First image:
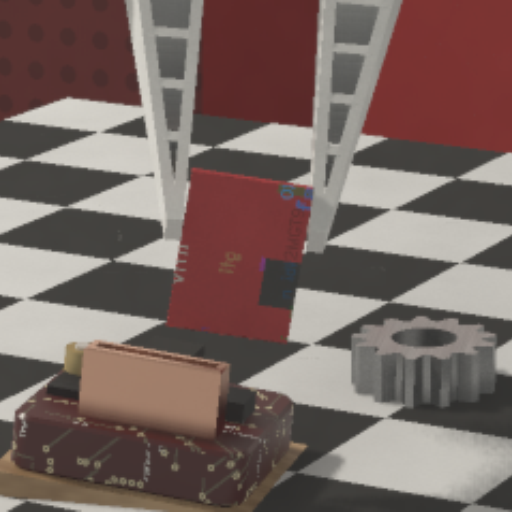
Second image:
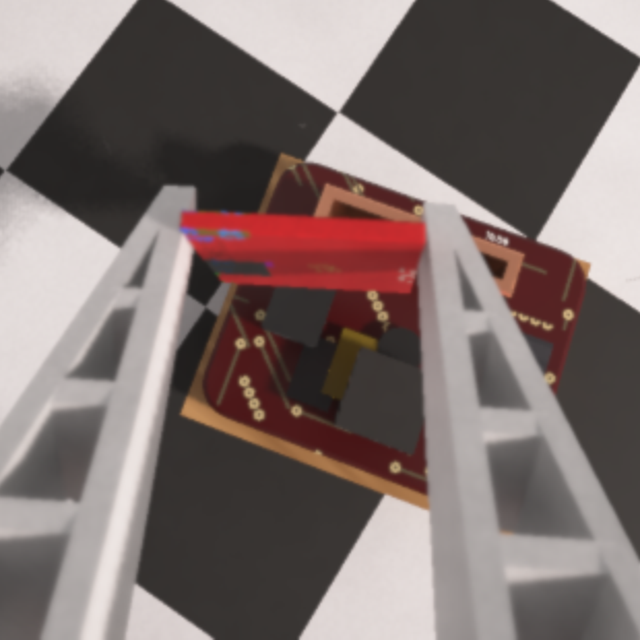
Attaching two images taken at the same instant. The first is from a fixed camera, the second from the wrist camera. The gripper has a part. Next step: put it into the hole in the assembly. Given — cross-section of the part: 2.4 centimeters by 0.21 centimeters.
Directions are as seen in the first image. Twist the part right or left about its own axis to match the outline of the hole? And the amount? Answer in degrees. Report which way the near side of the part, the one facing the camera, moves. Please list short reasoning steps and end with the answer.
Across its leading end, its midline runs from (166, 324) to (287, 342)
Matched to the hole, that would run from (169, 319) to (284, 348)
So it's rolled about 16° right
Answer: left, 16°

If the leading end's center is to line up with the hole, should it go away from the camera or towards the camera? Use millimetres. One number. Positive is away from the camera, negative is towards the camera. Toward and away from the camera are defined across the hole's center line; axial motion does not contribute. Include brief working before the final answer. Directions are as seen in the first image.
The first image: leading end at (226, 333), hole at (157, 355)
The second image: leading end at (316, 280), hole at (417, 239)
Let g be the gap along the axis, d the offset away from the first image's camera, and s the offset to the right in the first image
s ≈ 13.1 mm
In the first image it looks 5.3 mm out along the axis: 0.95 g + 0.32 d = 5.3
In the second image it looks -11.6 mm out along the axis: 0.22 g - 0.84 d - 0.5 s = -11.6
Solving: g = 3.3 mm, d = 6.9 mm
Answer: -6.9

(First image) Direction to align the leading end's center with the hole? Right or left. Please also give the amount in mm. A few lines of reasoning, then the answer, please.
Leading end at (226, 333), hole at (157, 355)
Gap along the axis ≈ 3.3 mm
Pushed straight in, it lands at (225, 349)
Its miss has a component of 67.2 px right
Scale that way ≈ 5.12 px/mm
Offset = 67.2 / 5.12 = 13.1 mm
Answer: left, 13.1 mm

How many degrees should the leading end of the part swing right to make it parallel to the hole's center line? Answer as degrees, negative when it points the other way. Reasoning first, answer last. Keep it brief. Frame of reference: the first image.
Leading end at (226, 333)
30 mm back along its center line: (251, 188)
If it were straight, that would be at (241, 186)
The difference has a component of 10.5 px right
At about 5.13 px/mm, that's 10.5 / 5.13 = 2.0 mm
Its tail end leans asin(2.0 / 30) = 4° that way, so its leading end points left
Answer: 4

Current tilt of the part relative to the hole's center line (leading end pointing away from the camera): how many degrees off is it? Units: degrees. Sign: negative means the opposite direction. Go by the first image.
1
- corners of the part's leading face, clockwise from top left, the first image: (166, 322), (287, 340), (287, 344), (166, 326)
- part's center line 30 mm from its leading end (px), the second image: (302, 230)
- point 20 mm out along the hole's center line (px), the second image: (438, 207)
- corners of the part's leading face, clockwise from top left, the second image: (224, 266), (410, 277), (409, 293), (223, 282)
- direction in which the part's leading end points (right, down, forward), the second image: [0.08, 0.29, 0.95]
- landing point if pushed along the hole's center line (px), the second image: (315, 283)
